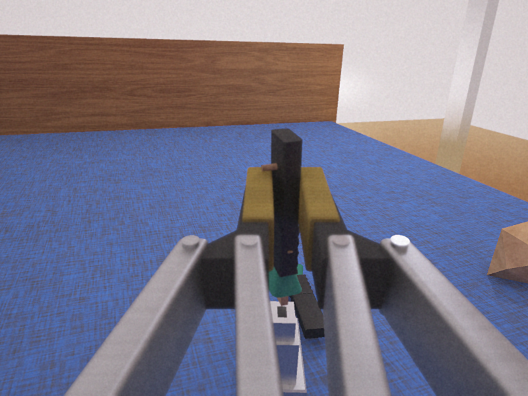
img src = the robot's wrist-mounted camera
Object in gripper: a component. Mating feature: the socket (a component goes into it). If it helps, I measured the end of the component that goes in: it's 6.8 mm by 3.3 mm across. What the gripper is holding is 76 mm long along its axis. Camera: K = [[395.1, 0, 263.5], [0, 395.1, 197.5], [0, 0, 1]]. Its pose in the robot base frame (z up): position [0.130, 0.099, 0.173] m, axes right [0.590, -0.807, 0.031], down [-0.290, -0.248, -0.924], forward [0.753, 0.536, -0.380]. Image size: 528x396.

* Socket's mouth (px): [282, 311]
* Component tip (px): [281, 300]
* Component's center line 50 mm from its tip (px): [284, 199]
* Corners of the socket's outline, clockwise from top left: [277, 306], [286, 306], [287, 317], [277, 317]
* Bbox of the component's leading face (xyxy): [275, 294, 288, 306]
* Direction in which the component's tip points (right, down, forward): [0.00, 0.89, 0.45]
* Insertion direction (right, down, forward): [-0.03, 0.92, 0.38]

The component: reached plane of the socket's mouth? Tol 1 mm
No
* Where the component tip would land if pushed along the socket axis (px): [280, 317]
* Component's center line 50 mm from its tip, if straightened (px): [288, 195]

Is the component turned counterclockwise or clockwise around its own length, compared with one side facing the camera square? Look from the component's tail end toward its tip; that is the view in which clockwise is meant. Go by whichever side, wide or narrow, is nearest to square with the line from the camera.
Counterclockwise

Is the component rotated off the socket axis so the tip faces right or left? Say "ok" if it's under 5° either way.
ok

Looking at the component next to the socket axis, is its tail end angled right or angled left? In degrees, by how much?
Left, 1°

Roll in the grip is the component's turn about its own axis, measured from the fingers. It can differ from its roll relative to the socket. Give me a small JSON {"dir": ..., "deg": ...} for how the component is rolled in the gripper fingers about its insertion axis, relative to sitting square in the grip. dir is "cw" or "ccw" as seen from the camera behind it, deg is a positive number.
{"dir": "ccw", "deg": 17}

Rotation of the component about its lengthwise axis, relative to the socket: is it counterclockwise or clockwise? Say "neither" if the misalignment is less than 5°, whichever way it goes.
Counterclockwise

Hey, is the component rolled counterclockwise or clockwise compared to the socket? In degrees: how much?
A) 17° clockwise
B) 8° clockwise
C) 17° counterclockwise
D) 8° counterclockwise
C

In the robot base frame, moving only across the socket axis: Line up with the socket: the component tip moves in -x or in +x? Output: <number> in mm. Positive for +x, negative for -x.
3.7

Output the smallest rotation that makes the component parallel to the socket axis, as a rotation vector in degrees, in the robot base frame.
[-1, 5, 0]

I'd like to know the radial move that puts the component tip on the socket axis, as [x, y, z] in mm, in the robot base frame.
[3.7, 1.9, 0.0]

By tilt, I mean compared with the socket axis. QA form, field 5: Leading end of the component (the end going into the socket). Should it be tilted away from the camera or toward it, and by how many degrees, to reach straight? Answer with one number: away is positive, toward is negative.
-5°

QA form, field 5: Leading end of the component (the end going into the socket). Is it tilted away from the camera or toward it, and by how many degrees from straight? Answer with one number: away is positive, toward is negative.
5°

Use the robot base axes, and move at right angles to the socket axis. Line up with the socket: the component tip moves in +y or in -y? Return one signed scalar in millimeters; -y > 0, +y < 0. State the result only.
-1.9

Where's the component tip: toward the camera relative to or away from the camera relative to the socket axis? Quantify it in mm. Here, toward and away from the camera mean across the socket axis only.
Toward, 4.1 mm

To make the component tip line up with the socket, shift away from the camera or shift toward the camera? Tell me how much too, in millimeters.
Away, 4.1 mm
